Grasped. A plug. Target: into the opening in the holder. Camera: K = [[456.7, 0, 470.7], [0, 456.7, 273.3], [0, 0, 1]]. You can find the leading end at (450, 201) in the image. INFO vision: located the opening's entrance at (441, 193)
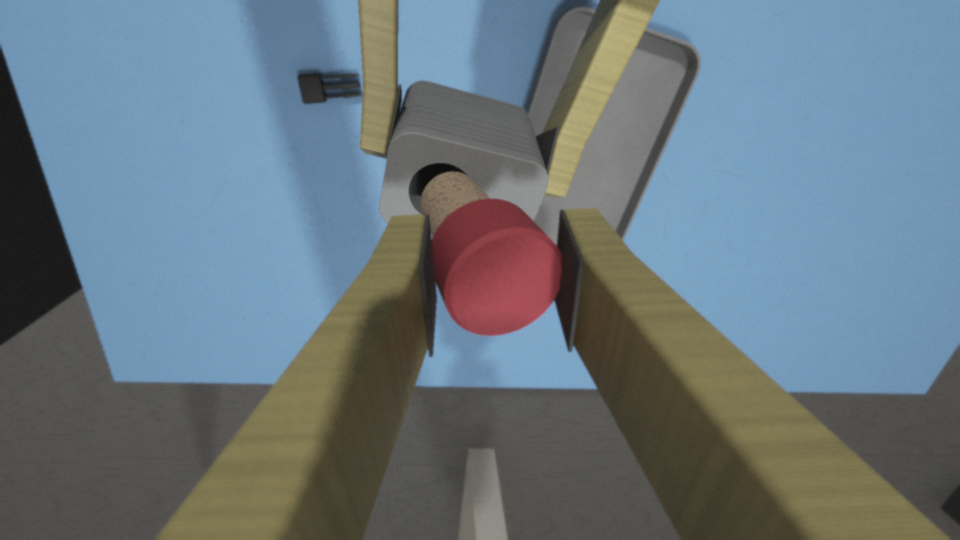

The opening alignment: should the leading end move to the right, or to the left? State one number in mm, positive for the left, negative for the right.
2.7

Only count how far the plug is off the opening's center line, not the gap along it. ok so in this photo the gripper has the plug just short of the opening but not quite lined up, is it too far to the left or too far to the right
too far to the right

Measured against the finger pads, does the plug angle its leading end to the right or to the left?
Left

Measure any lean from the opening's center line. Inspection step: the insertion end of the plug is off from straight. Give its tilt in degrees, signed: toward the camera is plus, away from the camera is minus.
-8°

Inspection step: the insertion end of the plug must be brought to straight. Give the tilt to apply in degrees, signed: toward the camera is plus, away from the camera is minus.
8°

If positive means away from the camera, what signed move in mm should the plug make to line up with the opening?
-0.7 mm

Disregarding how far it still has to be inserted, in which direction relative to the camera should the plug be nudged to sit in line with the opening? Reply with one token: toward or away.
toward

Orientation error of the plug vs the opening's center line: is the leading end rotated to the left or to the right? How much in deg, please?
15° left

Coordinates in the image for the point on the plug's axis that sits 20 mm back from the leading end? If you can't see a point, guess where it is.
(471, 233)

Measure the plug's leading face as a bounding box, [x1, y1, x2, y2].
[420, 171, 479, 228]

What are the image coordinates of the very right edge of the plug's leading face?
(479, 200)

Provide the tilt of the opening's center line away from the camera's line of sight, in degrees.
29

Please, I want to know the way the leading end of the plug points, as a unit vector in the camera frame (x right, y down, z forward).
[-0.28, -0.51, 0.81]

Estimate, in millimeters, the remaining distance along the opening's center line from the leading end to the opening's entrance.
2.9 mm

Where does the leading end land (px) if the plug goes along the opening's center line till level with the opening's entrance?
(450, 195)
